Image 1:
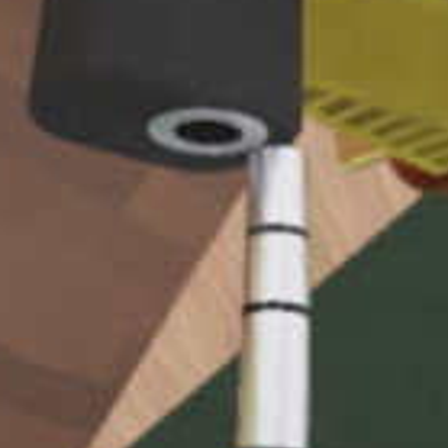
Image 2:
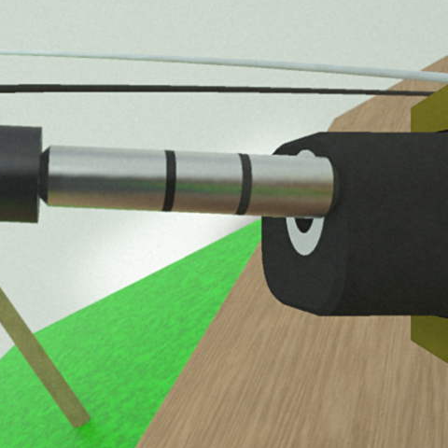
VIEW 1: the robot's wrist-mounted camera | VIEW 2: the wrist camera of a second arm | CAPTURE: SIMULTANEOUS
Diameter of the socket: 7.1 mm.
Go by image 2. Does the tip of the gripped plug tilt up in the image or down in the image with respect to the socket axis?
down
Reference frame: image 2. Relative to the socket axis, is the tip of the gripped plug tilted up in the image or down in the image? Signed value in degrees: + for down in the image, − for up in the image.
2
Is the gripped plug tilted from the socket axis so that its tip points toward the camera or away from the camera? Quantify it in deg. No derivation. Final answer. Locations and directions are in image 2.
toward, 2°
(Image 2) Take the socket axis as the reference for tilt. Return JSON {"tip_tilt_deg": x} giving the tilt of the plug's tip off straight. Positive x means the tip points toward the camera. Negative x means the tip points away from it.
{"tip_tilt_deg": 2}
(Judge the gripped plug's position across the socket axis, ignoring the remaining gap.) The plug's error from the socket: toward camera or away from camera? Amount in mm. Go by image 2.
Toward camera, 8.1 mm.
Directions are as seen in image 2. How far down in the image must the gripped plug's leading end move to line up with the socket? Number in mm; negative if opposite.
1.5
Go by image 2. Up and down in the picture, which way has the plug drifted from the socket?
Up
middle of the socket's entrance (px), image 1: [208, 132]
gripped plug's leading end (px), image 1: [278, 150]
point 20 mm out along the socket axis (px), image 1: [196, 336]
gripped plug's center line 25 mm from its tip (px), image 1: [273, 403]
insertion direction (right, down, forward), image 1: [0.02, -0.89, 0.45]
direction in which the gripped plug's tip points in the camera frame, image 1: [0.02, -0.87, 0.50]
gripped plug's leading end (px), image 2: [330, 188]
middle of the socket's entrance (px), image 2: [304, 202]
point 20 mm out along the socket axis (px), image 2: [130, 202]
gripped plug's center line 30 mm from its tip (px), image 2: [40, 175]
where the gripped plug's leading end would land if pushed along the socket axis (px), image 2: [333, 188]
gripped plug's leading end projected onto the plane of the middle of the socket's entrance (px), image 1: [278, 148]
